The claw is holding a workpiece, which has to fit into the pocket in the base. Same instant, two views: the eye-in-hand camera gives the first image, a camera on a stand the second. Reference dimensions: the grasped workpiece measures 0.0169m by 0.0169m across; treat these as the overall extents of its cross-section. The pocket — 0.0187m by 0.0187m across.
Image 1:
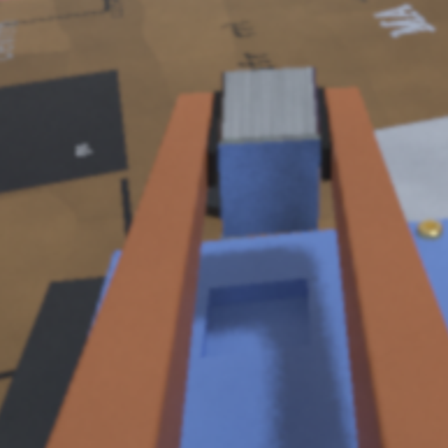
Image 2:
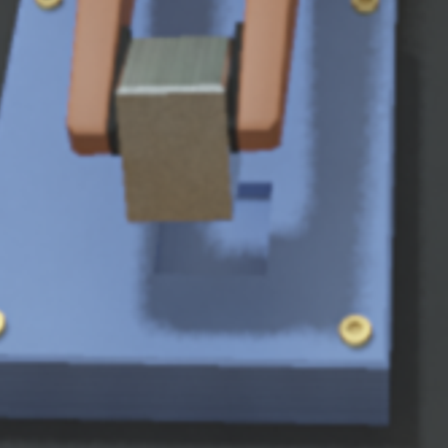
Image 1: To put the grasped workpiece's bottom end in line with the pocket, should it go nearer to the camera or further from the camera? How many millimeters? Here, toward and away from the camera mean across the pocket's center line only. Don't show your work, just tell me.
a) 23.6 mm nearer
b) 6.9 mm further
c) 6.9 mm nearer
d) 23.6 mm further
c
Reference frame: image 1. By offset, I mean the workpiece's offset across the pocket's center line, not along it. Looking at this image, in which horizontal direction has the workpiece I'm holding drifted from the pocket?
To the right.
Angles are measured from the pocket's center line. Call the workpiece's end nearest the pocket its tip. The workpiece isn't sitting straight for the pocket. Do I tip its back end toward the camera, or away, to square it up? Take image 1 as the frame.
Away
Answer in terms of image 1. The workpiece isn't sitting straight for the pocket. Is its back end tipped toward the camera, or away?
Toward
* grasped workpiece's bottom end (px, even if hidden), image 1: [270, 197]
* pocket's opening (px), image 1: [257, 315]
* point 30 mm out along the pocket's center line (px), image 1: [248, 158]
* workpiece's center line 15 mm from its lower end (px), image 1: [269, 139]
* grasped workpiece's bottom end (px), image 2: [185, 195]
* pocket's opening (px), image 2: [214, 227]
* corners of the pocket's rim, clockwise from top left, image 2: [164, 180], [272, 182], [266, 276], [153, 274]
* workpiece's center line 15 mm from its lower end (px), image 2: [179, 113]
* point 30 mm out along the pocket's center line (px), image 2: [204, 114]
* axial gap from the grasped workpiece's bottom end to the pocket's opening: 18.4 mm
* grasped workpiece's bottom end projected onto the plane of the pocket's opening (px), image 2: [191, 262]
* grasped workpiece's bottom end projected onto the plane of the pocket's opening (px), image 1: [275, 288]
